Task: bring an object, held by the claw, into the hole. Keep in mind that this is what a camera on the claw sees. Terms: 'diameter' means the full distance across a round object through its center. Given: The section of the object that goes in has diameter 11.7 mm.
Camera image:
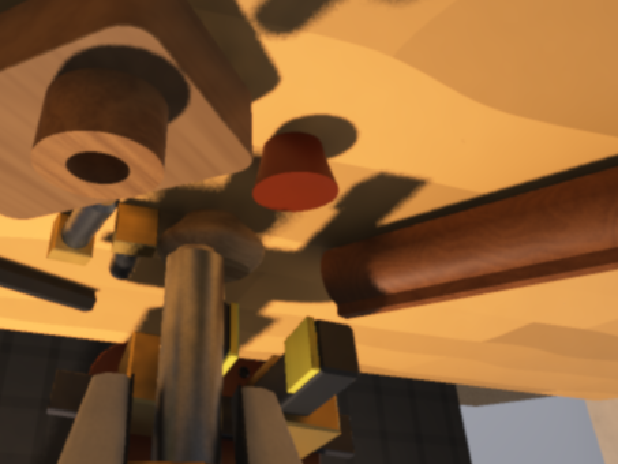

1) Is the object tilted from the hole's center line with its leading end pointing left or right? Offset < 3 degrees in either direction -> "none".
none
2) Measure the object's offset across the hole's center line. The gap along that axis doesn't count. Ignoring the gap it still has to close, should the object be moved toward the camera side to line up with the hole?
Yes
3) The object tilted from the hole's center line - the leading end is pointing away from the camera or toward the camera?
Away
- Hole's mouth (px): [98, 168]
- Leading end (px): [196, 252]
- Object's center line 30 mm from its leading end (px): [188, 412]
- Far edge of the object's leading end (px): [193, 259]
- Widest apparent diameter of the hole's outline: 65 px
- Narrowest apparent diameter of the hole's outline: 32 px
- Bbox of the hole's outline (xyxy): [65, 151, 130, 184]
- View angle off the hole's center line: 60 degrees
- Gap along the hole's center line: 12.6 mm
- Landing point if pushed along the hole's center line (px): [198, 197]
